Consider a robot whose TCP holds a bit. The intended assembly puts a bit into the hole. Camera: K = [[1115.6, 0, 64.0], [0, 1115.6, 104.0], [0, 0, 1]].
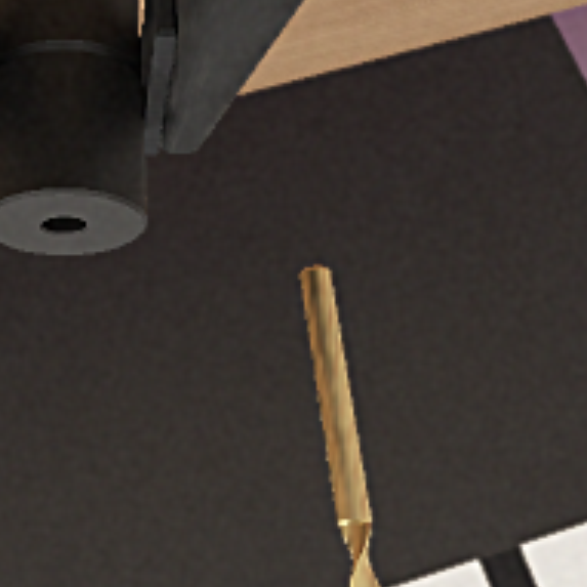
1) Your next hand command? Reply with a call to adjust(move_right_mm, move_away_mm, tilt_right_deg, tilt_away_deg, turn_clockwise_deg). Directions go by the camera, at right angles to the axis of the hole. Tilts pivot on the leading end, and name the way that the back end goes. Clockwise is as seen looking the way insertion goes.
adjust(-25.4, -14.7, -3, -1, 0)
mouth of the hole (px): (64, 226)
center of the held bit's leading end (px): (314, 270)
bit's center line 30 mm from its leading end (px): (362, 568)
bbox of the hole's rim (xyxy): [42, 218, 86, 234]
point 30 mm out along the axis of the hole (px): (64, 548)
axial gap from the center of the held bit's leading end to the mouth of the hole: 0.4 mm
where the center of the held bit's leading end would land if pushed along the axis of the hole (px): (314, 267)
